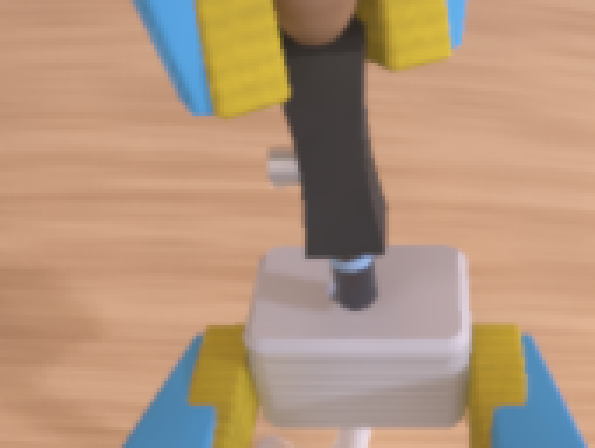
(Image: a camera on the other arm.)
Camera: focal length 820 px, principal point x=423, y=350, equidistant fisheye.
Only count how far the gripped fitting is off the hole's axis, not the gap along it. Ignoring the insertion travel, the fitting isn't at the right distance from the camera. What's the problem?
It's too close to the camera.
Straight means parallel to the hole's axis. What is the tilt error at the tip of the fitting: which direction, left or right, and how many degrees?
Right, 3°
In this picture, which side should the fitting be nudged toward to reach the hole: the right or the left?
It should be nudged toward the left.
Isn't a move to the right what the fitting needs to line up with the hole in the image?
No
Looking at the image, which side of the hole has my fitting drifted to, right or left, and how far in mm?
Right, 1.0 mm
